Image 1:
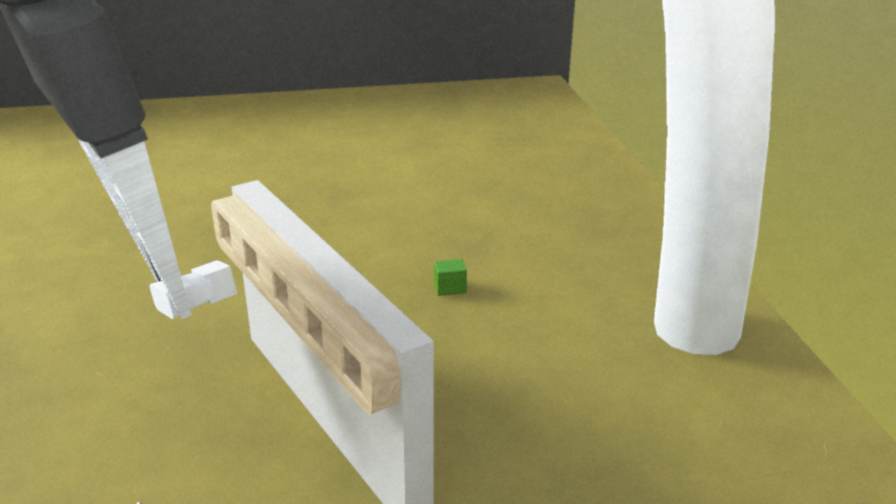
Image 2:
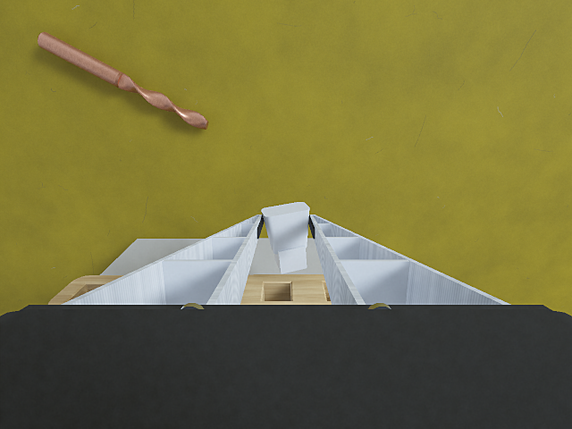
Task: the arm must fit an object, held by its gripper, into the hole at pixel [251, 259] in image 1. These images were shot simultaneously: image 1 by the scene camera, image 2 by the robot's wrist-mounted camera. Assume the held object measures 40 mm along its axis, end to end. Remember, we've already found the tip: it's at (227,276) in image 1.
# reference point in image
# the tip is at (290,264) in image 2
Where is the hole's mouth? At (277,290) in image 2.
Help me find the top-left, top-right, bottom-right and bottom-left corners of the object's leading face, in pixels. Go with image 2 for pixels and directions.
(275,261), (298,256), (306,268), (281,274)
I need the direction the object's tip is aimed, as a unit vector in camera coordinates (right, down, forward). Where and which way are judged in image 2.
[0.09, 0.92, 0.38]
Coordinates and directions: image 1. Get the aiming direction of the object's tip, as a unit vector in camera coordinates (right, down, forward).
[0.78, -0.32, 0.54]
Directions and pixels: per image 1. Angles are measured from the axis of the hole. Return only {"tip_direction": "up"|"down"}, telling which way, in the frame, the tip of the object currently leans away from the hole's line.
{"tip_direction": "up"}
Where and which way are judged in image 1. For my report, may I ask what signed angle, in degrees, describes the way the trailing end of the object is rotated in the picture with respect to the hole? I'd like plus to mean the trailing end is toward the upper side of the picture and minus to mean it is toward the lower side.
-3°
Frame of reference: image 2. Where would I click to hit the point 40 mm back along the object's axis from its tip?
(285,209)
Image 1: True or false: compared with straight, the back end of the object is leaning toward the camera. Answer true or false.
true
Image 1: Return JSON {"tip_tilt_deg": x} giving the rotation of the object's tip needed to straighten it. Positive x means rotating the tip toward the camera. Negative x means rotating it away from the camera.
{"tip_tilt_deg": 4}
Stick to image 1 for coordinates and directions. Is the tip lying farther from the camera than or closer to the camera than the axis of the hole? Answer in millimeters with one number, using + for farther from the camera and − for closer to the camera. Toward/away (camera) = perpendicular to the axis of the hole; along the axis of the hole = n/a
+13.9
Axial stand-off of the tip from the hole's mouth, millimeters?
11.9 mm
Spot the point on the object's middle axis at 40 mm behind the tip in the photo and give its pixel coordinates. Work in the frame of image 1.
(161,301)
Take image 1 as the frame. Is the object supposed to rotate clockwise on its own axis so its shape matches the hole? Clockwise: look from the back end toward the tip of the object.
yes
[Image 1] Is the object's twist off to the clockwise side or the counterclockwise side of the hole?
counterclockwise
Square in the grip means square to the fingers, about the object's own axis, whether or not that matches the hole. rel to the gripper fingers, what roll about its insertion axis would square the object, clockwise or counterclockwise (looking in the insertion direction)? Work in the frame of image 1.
clockwise
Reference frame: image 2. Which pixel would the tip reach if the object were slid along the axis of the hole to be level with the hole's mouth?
(290,279)
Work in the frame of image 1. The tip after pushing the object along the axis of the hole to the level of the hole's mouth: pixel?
(247,270)
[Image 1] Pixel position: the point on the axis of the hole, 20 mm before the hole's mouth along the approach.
(217,269)
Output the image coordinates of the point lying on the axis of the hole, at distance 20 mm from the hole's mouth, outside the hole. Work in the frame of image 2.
(276,264)
